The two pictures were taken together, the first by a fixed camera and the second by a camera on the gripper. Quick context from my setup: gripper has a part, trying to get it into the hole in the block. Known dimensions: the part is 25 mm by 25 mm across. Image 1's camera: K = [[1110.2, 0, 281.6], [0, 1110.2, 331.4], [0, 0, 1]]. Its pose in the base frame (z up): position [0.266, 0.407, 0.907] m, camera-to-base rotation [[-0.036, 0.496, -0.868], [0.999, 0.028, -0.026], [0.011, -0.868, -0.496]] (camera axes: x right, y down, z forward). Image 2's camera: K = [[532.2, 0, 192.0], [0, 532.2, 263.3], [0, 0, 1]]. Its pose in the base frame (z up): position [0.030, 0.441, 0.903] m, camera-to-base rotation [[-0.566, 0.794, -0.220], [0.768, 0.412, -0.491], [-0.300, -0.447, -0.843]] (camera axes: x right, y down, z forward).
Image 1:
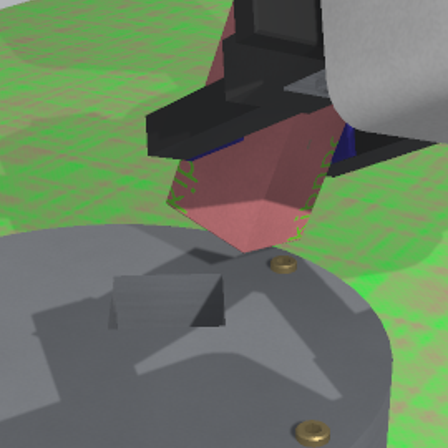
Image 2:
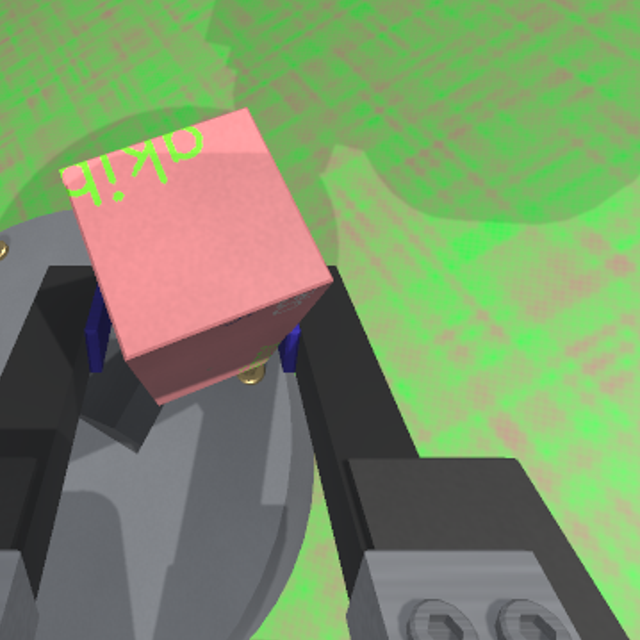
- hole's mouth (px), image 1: (167, 300)
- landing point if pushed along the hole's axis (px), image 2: (207, 349)

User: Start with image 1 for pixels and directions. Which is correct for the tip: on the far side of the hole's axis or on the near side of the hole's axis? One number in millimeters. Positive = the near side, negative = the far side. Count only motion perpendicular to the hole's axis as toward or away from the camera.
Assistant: -15.9

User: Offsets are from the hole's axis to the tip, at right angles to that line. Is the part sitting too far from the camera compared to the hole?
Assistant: Yes

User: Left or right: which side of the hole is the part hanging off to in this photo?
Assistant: right

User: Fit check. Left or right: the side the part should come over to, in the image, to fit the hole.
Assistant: Left
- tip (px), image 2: (191, 332)
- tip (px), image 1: (234, 222)

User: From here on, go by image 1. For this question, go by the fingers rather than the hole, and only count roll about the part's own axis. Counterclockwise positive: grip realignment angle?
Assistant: -21°

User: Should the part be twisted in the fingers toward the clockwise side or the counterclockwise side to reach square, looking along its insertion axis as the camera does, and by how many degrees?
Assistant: the clockwise side, 21 degrees
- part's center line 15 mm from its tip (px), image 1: (254, 167)
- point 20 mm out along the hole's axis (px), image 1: (164, 223)
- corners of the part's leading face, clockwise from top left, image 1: (165, 203), (225, 193), (300, 240), (243, 254)
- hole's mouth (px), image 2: (122, 378)
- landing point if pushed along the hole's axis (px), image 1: (234, 268)
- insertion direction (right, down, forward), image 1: [-0.01, 0.87, 0.50]
